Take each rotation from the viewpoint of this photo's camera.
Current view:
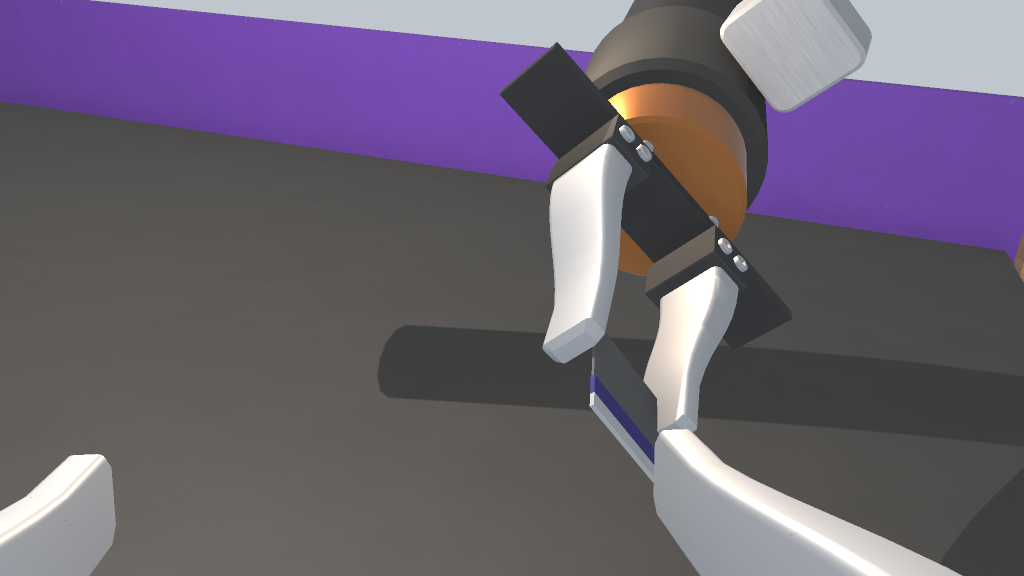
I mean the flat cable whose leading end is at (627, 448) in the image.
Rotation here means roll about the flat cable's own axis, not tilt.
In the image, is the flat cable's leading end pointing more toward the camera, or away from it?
toward
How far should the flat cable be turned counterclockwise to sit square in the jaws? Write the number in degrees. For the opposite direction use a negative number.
8
